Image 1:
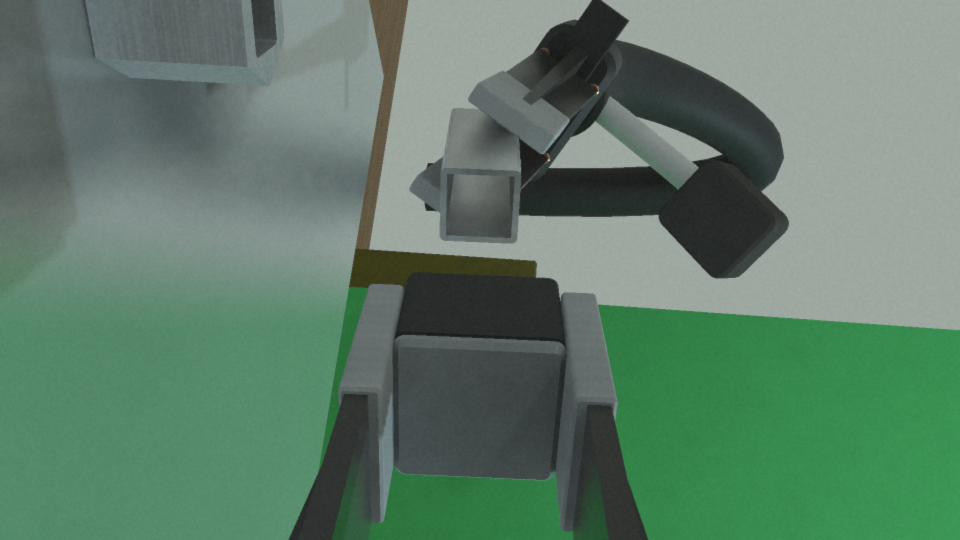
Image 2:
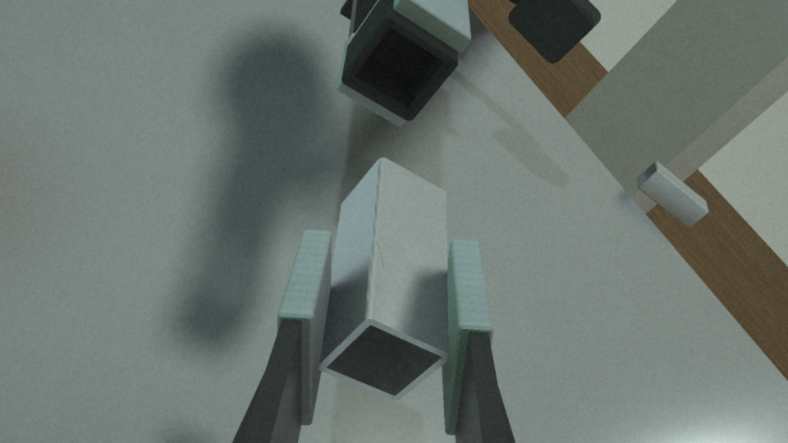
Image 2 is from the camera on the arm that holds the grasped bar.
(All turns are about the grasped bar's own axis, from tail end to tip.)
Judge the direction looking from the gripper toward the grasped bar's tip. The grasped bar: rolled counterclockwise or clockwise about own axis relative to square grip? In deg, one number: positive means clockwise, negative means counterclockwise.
31
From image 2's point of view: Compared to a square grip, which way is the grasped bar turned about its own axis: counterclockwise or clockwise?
Clockwise
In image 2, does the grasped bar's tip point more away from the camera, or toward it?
Away
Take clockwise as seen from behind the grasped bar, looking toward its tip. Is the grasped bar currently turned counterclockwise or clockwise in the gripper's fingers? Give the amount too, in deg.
31° clockwise
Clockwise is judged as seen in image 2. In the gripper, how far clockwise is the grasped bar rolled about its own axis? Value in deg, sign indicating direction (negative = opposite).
31
